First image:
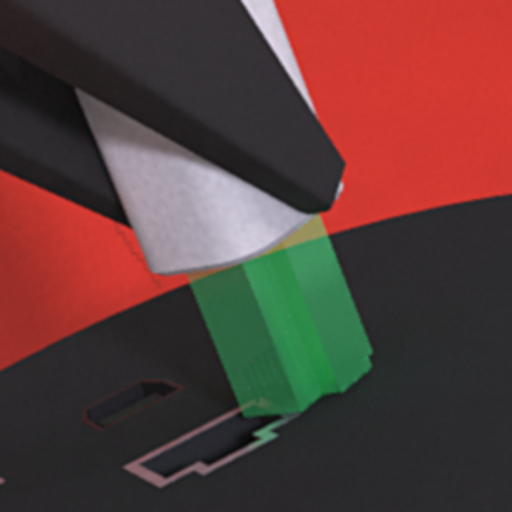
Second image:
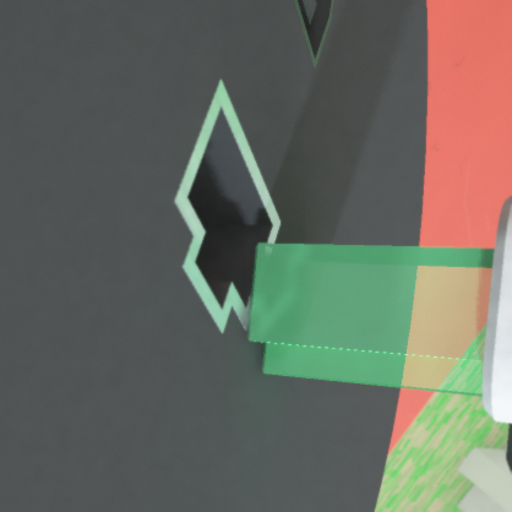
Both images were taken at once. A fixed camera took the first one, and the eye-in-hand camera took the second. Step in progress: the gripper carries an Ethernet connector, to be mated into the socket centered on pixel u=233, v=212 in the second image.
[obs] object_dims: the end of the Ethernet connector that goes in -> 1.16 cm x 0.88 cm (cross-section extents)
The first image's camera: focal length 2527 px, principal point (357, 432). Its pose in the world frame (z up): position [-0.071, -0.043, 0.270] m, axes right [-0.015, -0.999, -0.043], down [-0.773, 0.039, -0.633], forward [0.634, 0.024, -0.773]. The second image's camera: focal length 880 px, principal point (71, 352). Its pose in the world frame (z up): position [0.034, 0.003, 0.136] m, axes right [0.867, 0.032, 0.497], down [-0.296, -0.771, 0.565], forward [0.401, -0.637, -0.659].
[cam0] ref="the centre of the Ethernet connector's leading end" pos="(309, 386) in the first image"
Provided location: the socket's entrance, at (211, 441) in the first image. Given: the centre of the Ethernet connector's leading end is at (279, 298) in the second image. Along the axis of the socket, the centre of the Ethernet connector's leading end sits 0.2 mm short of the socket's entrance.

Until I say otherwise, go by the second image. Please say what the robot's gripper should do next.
Roll the Ethernet connector 28° clockwise, as seen from its tail end. Move the Ethernet connector 0.57 cm up in the image and 0.88 cm towards the camera. Then guide it straight in.
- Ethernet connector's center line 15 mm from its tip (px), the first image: (249, 233)
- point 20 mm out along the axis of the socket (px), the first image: (126, 234)
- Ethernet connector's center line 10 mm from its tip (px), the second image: (423, 306)
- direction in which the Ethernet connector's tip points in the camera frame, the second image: [-0.84, -0.09, 0.54]
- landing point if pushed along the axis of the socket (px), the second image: (276, 298)
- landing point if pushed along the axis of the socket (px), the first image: (310, 388)
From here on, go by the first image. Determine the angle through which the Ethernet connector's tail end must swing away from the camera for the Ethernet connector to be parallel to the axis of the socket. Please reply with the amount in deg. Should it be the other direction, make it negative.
-1
